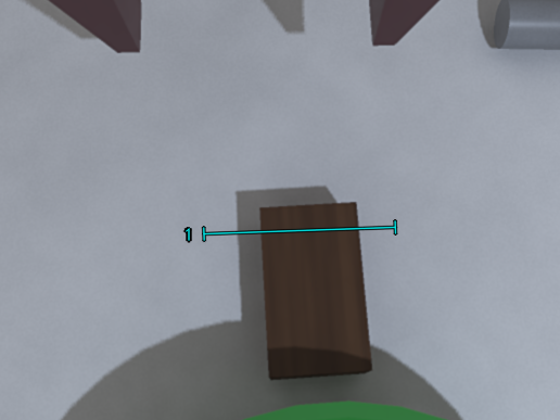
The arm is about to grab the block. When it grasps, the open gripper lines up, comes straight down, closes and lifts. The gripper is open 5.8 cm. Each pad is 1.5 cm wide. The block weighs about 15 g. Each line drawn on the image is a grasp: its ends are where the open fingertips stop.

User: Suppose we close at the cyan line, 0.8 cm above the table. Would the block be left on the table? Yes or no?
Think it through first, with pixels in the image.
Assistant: Open fingertips: [203, 233] and [395, 227]
Way in: clear.
The fingers overlap it by 1.1 cm from their tips.
Width at the pads: 2.8 cm
Once gripped, the pads press on it head-on.
Weight: about 15 g
Center of mass: [313, 292], 2.0 cm horizontally from the middle of where it's gripped
The pads can hold that.
Answer: No
